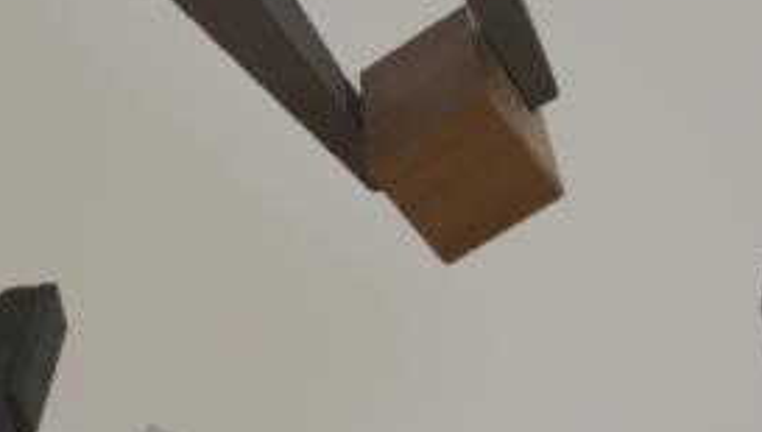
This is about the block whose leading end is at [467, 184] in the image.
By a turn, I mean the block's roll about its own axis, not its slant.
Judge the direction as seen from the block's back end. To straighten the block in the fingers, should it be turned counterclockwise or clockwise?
counterclockwise
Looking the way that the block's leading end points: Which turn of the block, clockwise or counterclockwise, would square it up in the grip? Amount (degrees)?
counterclockwise, 5 degrees
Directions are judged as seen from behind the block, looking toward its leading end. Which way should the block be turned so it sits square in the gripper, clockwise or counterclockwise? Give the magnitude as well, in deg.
counterclockwise, 5 degrees
